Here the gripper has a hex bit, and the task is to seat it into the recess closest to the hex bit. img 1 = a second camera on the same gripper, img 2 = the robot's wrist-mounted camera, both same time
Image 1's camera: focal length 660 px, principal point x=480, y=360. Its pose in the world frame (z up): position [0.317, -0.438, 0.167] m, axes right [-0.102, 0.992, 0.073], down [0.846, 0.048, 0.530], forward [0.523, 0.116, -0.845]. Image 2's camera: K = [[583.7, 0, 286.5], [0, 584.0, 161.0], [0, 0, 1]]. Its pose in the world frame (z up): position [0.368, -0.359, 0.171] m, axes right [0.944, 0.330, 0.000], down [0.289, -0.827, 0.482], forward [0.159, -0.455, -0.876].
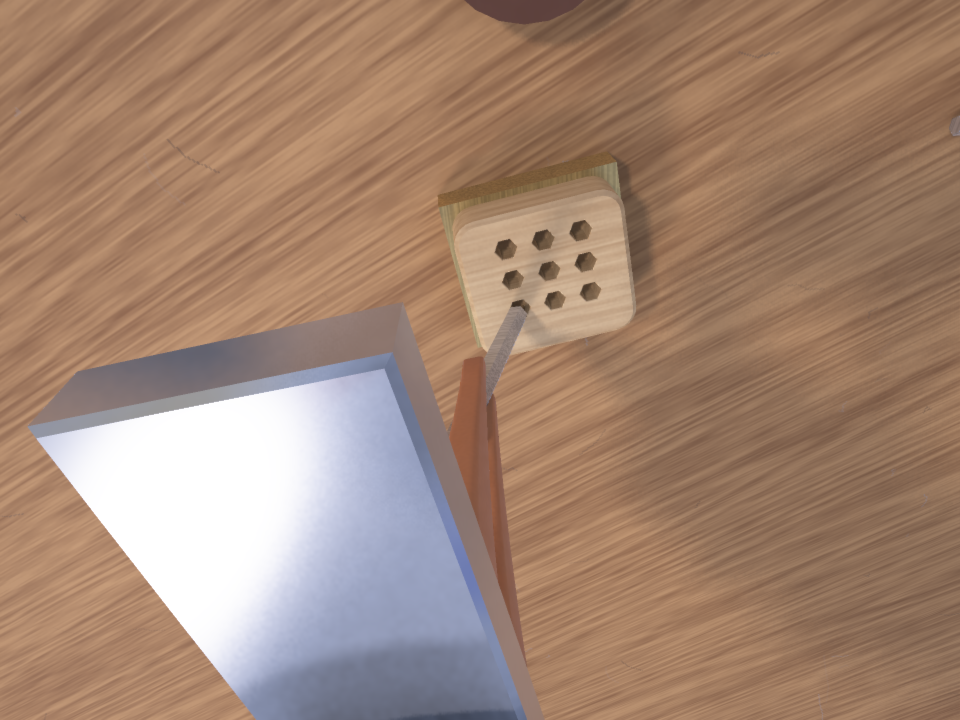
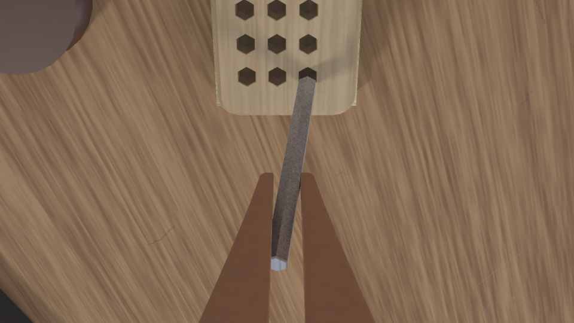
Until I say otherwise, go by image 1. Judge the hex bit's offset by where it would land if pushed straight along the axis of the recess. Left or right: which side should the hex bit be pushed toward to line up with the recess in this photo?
right
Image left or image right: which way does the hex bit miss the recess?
Image left
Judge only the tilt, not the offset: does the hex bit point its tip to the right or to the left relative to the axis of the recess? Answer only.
right
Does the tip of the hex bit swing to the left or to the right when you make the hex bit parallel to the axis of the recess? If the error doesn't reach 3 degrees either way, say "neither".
left
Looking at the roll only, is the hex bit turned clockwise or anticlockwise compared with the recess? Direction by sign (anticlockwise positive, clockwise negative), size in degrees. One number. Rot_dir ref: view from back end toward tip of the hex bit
0
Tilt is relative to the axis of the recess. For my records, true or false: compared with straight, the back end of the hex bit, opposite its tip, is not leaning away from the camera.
True
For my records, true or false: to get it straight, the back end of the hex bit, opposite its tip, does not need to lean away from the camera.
False
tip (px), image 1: x=517, y=314
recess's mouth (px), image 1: x=519, y=309
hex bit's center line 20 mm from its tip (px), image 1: x=500, y=351
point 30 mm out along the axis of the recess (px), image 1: x=537, y=375
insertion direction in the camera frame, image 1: [-0.07, -0.53, 0.84]
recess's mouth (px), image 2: x=307, y=76
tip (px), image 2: x=307, y=83
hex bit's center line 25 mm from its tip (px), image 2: x=296, y=147
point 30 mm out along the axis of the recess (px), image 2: x=311, y=123
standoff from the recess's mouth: 2.4 mm
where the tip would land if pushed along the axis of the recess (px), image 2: x=307, y=79
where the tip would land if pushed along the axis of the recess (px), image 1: x=516, y=309
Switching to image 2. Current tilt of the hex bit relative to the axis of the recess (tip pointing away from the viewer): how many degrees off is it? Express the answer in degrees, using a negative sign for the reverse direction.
-16
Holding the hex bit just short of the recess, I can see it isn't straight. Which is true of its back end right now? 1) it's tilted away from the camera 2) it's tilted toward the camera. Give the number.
1
